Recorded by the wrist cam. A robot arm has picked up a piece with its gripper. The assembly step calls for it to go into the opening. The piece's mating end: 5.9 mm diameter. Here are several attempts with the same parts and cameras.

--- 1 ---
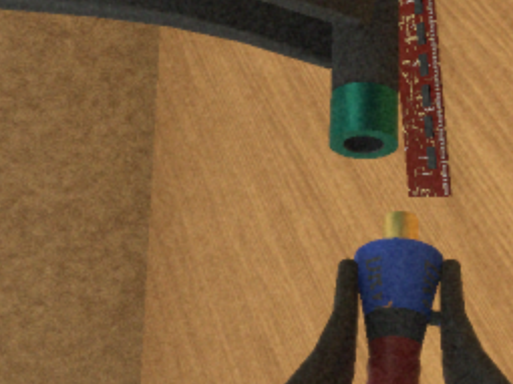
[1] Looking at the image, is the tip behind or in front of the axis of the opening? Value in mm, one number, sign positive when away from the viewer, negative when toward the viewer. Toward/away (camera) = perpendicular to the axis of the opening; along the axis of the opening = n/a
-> 8
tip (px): (400,219)
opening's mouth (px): (363,144)

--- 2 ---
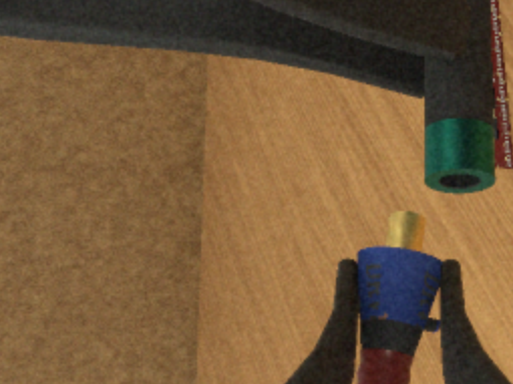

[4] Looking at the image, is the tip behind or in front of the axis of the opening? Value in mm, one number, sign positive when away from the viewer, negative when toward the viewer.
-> 7
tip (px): (408,216)
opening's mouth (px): (459,181)

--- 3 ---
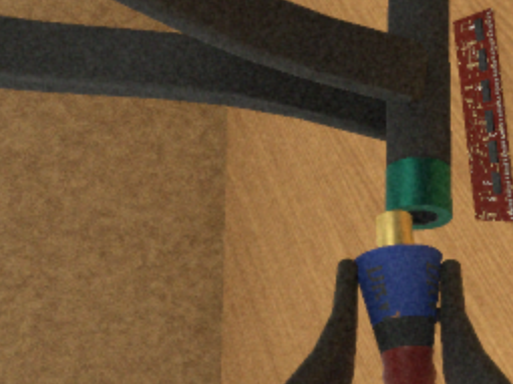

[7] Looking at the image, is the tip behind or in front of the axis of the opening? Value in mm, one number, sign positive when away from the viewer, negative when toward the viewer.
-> -5
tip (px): (393,216)
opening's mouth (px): (418,217)

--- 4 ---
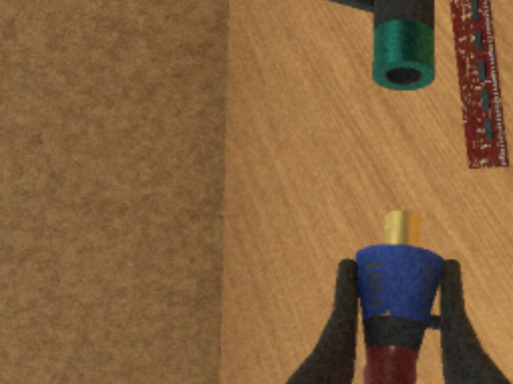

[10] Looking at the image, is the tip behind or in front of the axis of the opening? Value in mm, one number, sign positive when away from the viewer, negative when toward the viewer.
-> -7
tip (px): (403,216)
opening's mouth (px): (403,76)

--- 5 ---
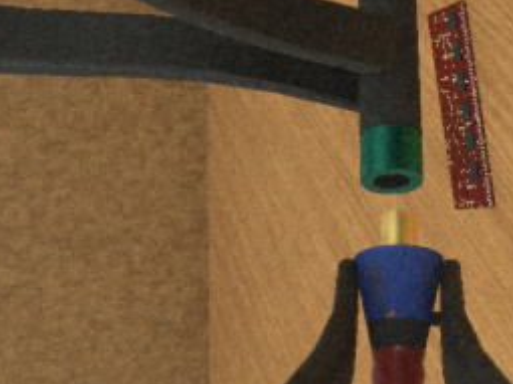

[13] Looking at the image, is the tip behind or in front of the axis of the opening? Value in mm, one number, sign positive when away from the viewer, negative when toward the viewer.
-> -12
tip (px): (399,216)
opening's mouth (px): (392,181)

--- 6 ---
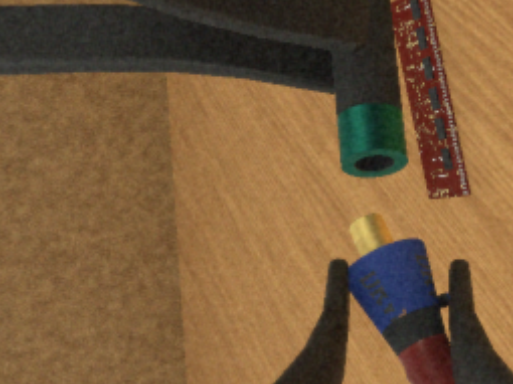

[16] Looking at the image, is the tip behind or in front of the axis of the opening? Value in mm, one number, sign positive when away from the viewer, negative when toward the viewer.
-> 0
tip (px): (365,222)
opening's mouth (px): (374,163)

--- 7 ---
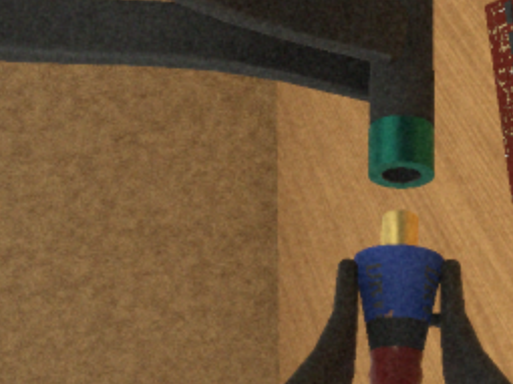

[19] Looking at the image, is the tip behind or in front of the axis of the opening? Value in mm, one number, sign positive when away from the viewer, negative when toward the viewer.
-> -2
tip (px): (400,216)
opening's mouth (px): (401,175)

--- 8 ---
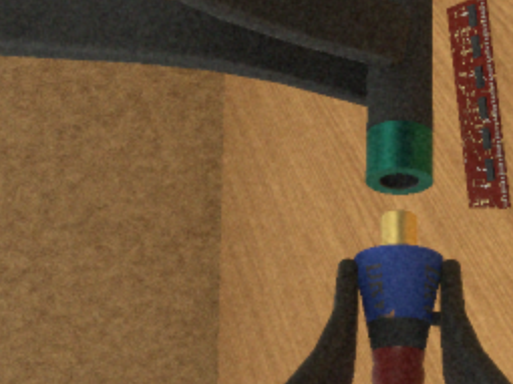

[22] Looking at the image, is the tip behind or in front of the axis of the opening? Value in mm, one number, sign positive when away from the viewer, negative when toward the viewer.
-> 0
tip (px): (399,216)
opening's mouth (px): (399,181)
